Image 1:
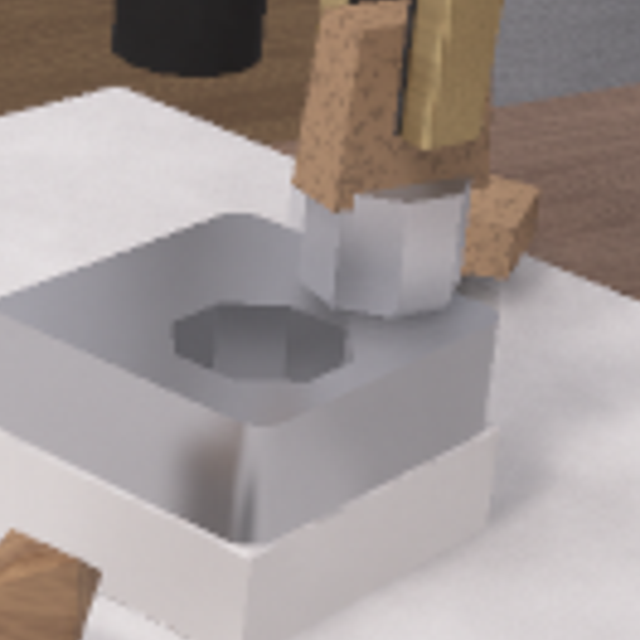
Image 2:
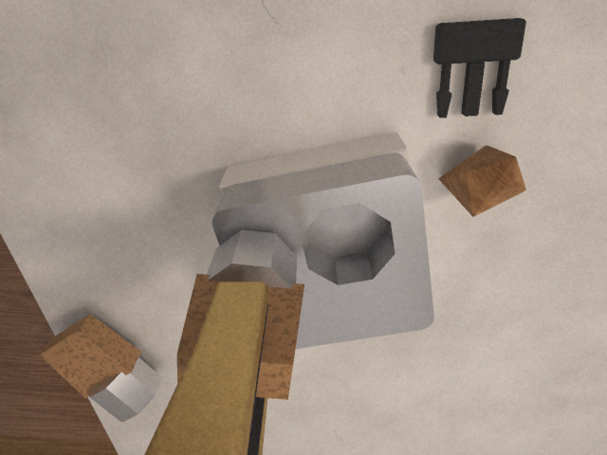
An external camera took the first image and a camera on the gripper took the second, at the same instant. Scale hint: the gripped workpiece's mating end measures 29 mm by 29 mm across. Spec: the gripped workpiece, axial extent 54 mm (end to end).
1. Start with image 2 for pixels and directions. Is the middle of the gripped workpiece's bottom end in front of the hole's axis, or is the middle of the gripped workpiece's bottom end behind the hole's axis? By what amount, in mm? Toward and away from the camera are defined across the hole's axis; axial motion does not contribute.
Behind, 8.2 mm

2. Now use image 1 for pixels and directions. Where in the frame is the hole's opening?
[262, 341]

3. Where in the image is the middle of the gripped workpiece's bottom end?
[378, 284]

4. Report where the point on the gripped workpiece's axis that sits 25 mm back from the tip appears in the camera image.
[392, 161]

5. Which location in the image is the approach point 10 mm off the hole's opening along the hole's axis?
[266, 291]

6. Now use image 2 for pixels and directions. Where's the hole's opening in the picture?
[348, 246]

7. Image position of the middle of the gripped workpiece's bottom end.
[256, 264]

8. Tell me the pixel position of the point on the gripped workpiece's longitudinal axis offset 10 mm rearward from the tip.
[253, 279]

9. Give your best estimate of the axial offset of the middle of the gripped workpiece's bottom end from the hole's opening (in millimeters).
1.5 mm

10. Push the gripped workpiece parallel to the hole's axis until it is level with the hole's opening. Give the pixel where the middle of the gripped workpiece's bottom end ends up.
[256, 262]

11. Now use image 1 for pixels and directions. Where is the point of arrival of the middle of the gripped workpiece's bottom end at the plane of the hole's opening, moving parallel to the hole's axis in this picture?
[377, 292]
